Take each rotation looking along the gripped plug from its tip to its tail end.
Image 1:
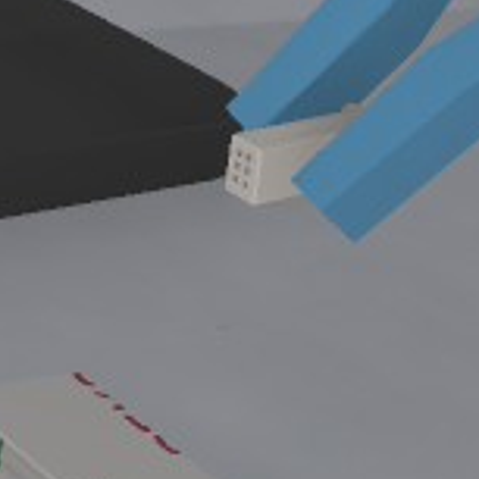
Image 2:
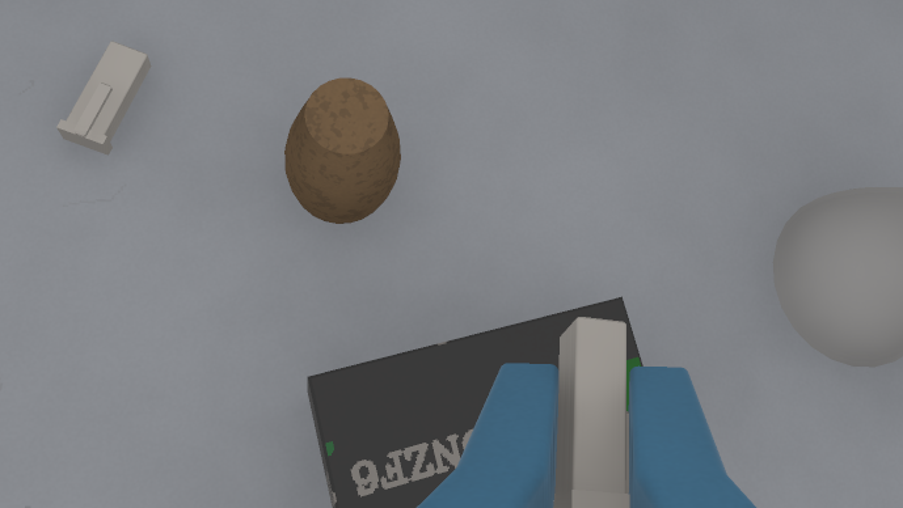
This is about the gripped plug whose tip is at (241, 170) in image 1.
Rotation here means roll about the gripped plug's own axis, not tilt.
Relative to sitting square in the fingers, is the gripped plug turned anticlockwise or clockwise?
Anticlockwise
